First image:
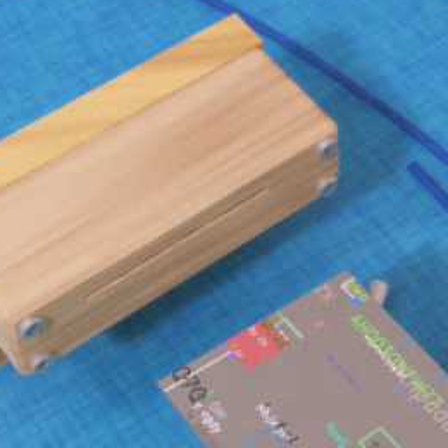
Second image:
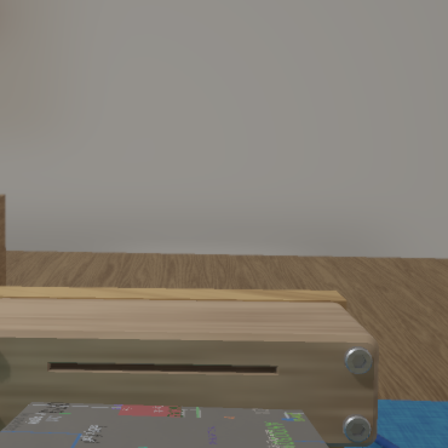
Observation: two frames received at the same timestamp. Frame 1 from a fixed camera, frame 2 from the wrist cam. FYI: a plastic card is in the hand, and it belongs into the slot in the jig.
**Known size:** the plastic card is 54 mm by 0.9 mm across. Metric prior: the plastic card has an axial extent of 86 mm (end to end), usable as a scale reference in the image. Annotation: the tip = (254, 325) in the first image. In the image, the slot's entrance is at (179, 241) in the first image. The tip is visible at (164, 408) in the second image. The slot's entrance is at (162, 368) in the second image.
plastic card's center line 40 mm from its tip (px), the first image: (348, 434)
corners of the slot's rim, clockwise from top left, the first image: (88, 294), (264, 187), (265, 191), (89, 298)
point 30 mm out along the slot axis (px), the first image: (248, 322)
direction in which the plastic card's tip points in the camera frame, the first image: [-0.57, -0.48, 0.67]
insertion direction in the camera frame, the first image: [-0.61, -0.58, 0.53]
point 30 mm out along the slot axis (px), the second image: (164, 413)
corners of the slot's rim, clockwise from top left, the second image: (52, 363), (274, 367), (274, 373), (52, 370)
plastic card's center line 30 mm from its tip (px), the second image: (159, 442)
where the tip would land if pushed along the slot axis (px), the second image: (162, 359)
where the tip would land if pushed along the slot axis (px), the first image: (178, 236)
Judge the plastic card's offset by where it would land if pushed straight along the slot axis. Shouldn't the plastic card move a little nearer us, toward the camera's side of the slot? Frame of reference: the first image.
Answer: No
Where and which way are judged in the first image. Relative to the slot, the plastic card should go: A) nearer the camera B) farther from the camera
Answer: B
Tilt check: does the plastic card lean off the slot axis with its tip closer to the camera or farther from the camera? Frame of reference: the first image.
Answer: farther
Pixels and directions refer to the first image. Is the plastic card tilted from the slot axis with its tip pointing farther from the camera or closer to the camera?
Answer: farther
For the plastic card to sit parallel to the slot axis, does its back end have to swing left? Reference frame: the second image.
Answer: no
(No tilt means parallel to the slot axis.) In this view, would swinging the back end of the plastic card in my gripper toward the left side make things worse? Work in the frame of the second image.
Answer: Yes
